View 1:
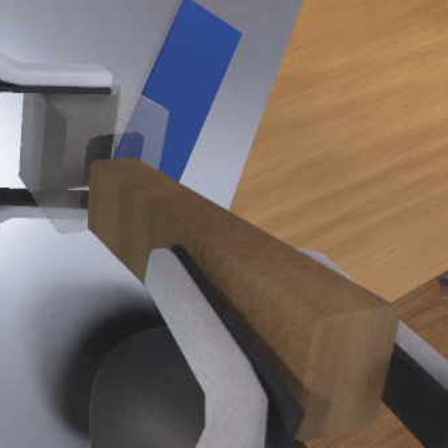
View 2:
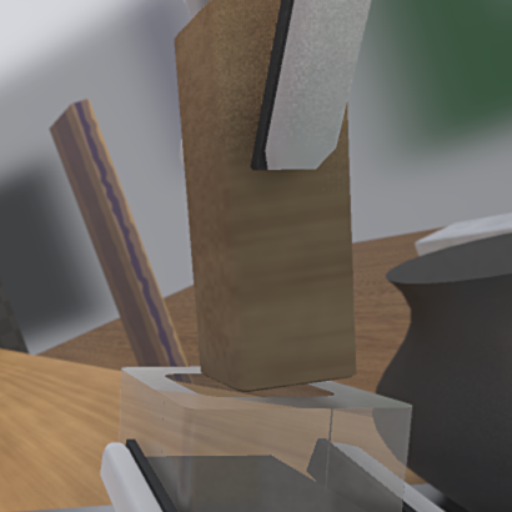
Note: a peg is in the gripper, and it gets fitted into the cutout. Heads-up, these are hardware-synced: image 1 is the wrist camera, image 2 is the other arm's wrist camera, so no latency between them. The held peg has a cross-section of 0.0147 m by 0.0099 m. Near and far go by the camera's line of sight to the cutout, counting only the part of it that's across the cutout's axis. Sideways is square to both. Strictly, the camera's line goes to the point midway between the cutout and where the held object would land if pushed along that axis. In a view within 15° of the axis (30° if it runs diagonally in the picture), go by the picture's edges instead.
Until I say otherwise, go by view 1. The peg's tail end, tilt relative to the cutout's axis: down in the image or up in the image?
Up
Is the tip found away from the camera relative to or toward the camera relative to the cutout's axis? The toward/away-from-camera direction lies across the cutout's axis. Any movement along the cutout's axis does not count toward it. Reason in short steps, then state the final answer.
View 1: tip at (111, 193), cutout at (111, 173)
View 2: tip at (272, 375), cutout at (242, 383)
Let g be the gap along the axis, d the offset away from view 1's camera, and s the offset downward in view 1
s ≈ 2.9 mm
In view 1 it looks 2.7 mm out along the axis: 0.67 g + 0.74 d - 0.02 s = 2.7
In view 2 it looks 1.6 mm out along the axis: 0.98 g + 0.22 d - 0.04 s = 1.6
Solving: g = 1.1 mm, d = 2.7 mm
So: Away
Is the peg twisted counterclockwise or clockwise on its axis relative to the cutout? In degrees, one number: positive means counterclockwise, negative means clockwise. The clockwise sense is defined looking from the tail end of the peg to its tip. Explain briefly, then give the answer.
Across its tip, its midline runs from (109, 228) to (113, 157)
Matched to the cutout, that would run from (109, 228) to (113, 157)
So it's rolled about 0°
So: 0
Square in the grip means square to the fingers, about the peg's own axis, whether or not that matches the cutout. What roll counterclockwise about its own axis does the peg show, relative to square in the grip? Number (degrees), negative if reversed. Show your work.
Across its tip, its midline runs from (109, 228) to (113, 157)
Square in the fingers, that would run from (108, 228) to (114, 157)
So it's rolled about 2° counterclockwise
So: 2
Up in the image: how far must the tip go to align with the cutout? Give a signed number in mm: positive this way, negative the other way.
2.9
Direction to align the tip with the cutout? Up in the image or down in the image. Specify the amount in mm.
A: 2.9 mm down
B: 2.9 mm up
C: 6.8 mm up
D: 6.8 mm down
B
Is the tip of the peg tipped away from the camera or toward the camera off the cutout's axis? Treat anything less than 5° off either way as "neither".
Away
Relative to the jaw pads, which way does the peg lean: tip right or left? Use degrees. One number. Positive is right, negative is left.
-11
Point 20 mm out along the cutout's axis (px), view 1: (180, 235)
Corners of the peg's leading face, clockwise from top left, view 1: (89, 160), (137, 155), (132, 225), (86, 231)
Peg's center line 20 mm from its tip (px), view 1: (179, 245)
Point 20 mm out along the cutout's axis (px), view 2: (250, 232)
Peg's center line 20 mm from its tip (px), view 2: (263, 223)
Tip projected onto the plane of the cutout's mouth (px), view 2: (272, 383)
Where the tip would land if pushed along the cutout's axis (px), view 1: (108, 190)
